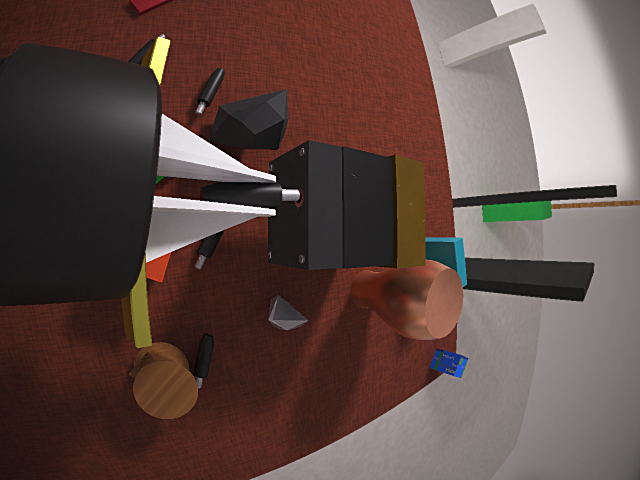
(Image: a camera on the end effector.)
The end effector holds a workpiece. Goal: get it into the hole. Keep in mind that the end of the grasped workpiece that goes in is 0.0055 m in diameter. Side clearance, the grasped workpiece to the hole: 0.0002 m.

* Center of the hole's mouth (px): (298,198)
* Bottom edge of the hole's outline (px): (298,203)
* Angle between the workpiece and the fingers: 17 degrees
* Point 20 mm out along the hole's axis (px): (264,195)
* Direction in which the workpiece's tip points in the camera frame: [0.83, -0.07, 0.56]
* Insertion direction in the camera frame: [0.84, 0.00, 0.54]
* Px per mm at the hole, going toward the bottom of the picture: 1.8
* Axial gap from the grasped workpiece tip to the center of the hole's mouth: 10.4 mm
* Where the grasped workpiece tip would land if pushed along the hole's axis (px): (316,196)
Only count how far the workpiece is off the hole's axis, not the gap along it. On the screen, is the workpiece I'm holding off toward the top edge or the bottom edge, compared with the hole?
top
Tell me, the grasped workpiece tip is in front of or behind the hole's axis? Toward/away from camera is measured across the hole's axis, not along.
In front
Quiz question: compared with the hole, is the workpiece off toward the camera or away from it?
Toward it
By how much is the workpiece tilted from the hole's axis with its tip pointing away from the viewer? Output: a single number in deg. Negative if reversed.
+2
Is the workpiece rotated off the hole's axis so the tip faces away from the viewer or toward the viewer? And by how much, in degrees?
2 degrees away
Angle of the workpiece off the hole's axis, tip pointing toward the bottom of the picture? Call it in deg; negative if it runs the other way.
-4
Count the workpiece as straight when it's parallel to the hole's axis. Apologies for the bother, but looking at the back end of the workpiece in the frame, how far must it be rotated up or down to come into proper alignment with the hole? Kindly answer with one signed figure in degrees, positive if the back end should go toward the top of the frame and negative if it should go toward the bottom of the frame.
+4°
